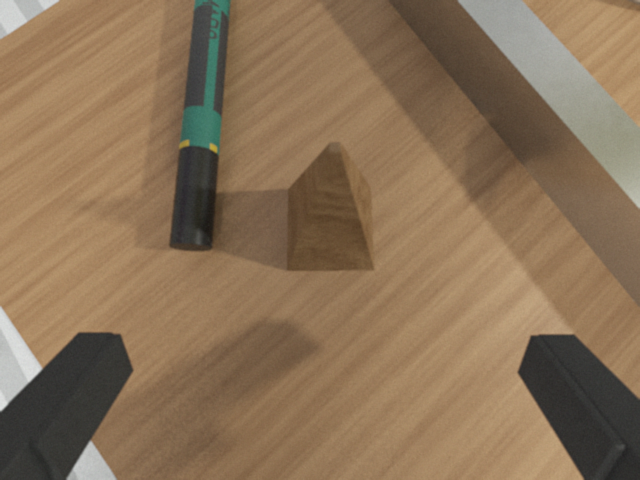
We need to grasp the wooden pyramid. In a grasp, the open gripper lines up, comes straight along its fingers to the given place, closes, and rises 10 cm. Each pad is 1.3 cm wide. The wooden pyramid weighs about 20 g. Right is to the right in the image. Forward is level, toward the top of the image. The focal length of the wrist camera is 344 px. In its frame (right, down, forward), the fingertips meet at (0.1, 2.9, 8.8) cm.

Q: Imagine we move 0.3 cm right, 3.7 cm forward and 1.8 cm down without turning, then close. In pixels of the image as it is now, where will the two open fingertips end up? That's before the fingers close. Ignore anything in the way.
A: (181, 230) and (487, 230)

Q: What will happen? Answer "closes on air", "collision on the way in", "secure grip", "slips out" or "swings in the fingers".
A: secure grip
